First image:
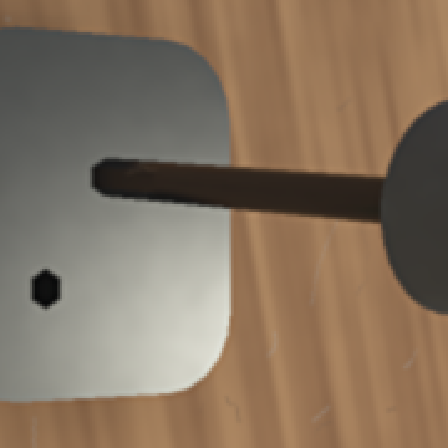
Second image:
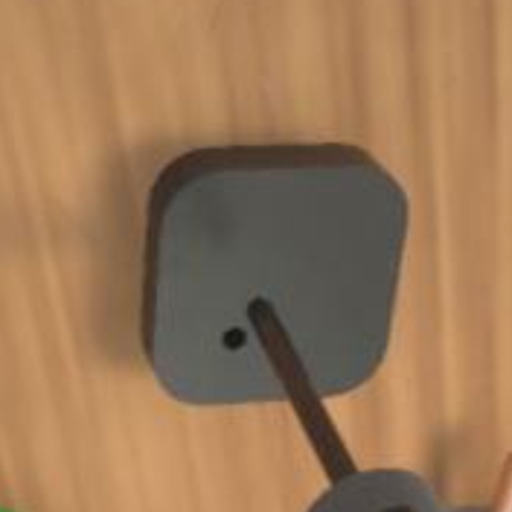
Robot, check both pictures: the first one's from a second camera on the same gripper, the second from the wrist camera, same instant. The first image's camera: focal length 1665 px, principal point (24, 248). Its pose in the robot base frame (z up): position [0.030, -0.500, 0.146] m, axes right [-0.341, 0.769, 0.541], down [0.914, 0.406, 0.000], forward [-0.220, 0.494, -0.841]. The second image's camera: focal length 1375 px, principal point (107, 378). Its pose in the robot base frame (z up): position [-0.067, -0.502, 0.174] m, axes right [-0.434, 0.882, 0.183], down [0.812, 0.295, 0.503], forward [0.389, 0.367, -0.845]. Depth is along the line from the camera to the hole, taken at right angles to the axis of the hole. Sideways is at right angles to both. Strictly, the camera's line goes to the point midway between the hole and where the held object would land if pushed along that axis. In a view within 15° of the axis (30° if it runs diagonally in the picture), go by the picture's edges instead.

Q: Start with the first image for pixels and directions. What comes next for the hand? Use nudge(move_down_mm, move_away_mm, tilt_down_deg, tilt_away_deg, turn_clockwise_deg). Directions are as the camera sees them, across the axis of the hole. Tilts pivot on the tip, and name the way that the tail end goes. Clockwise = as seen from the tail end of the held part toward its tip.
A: nudge(10.7, 0.5, -5, 0, 0)
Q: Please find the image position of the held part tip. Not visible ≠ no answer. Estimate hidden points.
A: (103, 177)
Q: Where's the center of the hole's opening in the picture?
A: (45, 288)
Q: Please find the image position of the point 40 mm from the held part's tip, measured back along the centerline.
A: (420, 203)
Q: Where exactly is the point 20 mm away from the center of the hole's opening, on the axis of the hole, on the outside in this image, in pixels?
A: (169, 293)
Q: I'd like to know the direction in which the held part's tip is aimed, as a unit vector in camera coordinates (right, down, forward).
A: [-0.54, -0.08, 0.84]
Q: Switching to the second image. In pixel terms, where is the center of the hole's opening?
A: (234, 338)
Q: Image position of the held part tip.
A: (257, 307)
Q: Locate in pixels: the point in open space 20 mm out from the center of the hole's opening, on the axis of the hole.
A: (274, 412)
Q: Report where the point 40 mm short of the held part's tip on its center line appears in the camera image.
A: (357, 502)
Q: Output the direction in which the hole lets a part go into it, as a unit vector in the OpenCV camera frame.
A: [-0.18, -0.50, 0.84]
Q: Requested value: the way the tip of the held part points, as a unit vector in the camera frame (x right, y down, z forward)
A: [-0.18, -0.57, 0.80]
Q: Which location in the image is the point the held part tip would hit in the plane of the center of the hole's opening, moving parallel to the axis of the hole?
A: (236, 271)
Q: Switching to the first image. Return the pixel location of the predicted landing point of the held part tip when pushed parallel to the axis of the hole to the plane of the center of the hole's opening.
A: (40, 180)
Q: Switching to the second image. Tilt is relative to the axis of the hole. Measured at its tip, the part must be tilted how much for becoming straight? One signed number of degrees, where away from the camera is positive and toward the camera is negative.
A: +4°
